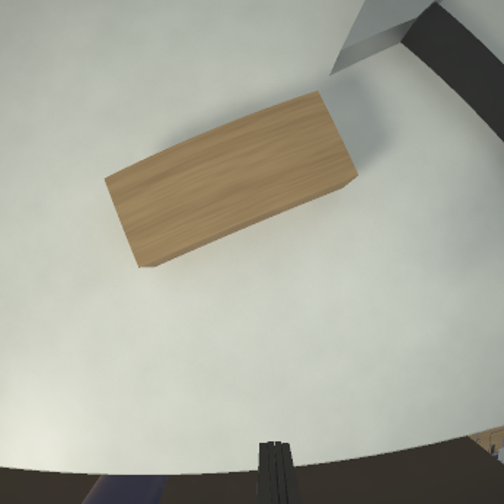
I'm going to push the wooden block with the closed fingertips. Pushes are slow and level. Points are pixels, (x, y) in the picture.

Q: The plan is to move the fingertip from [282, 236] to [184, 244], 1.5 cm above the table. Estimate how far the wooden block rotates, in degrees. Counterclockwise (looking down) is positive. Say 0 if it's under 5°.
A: -9

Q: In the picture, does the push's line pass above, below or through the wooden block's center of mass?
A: Below it

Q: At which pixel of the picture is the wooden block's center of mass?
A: [231, 180]
